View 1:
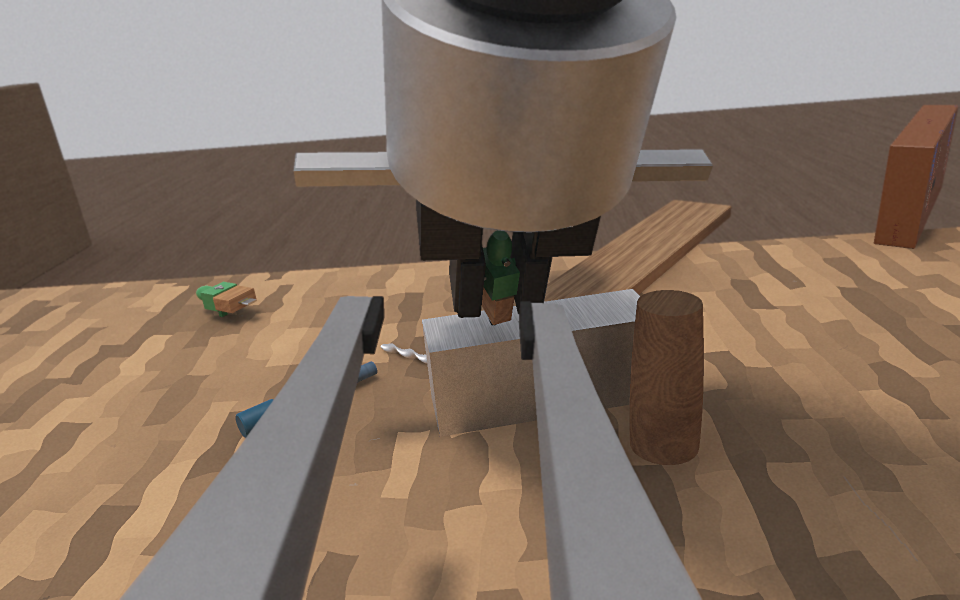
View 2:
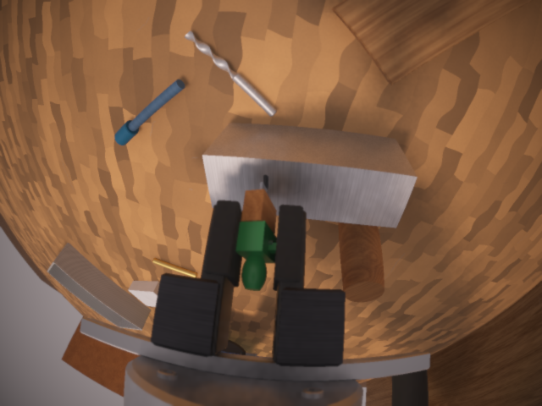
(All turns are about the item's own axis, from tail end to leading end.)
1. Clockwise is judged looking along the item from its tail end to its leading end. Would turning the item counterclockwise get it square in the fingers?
no

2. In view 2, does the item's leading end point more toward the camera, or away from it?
away

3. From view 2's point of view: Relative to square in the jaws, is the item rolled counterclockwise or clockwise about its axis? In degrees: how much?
counterclockwise, 16 deg

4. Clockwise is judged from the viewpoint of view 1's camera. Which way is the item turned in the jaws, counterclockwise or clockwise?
counterclockwise

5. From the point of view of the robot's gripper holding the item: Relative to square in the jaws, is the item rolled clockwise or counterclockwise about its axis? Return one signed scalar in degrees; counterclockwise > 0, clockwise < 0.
16
